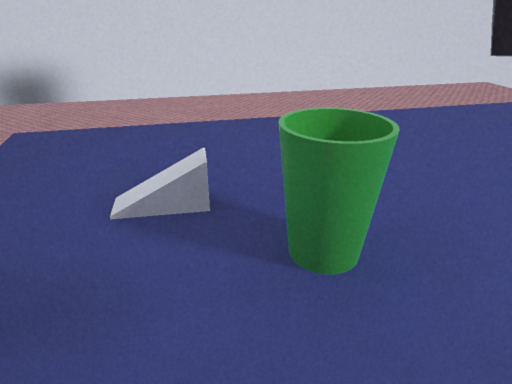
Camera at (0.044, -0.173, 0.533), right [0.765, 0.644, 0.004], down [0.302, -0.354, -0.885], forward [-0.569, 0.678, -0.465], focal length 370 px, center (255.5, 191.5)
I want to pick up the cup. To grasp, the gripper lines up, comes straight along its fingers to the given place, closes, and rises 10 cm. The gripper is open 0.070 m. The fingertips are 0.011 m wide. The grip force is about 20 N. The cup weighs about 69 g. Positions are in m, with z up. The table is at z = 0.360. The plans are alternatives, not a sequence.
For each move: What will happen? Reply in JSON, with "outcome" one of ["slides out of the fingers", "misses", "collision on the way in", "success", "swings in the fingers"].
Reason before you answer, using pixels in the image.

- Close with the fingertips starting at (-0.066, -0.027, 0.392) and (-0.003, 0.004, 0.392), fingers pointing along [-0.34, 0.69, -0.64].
Open fingertips: (271, 256) and (391, 274)
Their height above the table: 0.032 m
Way in: clear.
Between the pads: nothing. They close 0.031 m to the side of it.
Answer: {"outcome": "misses"}

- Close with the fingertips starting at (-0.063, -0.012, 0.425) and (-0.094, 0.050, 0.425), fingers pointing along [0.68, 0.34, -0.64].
Open fingertips: (291, 201) and (305, 158)
Their height above the table: 0.065 m
Way in: a finger hits the cup at (305, 149).
Answer: {"outcome": "collision on the way in"}
